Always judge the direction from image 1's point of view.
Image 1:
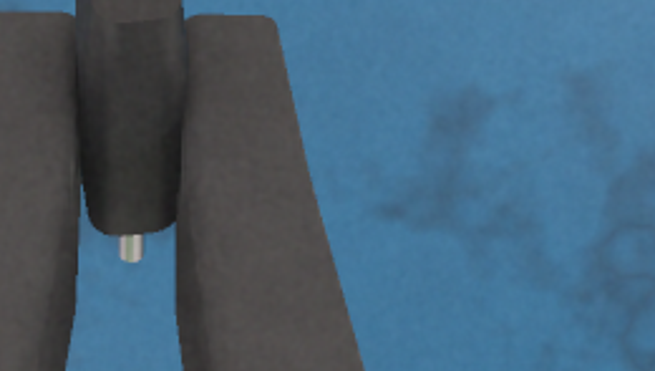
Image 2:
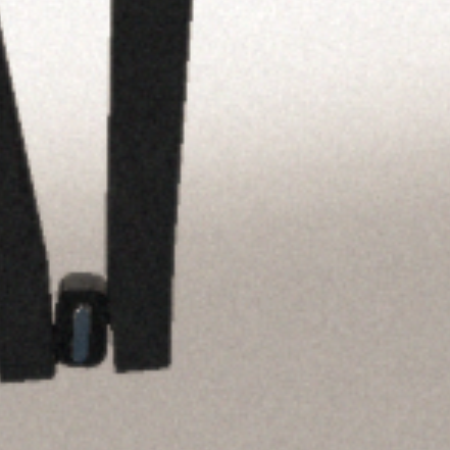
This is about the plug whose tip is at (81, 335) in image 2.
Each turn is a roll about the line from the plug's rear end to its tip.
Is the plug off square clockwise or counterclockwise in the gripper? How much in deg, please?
Counterclockwise, 9 degrees

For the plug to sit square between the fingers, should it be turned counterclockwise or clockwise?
Clockwise
